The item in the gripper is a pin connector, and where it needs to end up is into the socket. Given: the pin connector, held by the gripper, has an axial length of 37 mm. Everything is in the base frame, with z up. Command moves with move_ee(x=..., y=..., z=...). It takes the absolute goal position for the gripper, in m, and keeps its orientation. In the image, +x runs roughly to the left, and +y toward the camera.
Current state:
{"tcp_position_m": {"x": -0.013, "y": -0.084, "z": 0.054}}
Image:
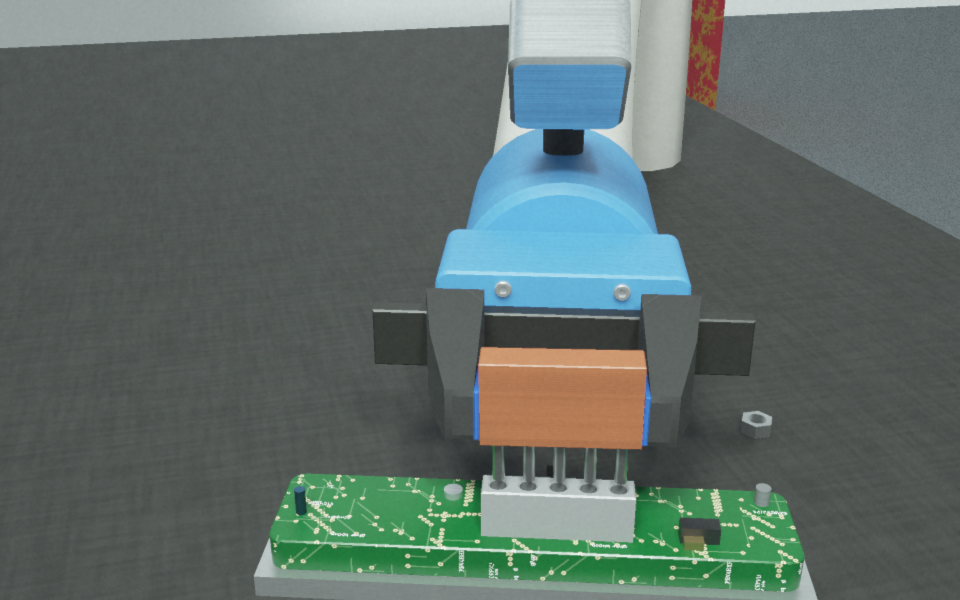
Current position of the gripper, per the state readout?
{"x": -0.013, "y": -0.084, "z": 0.054}
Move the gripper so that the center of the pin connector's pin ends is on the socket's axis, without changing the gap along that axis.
move_ee(x=-0.013, y=-0.085, z=0.054)
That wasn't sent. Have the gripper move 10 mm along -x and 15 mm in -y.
move_ee(x=-0.023, y=-0.099, z=0.054)
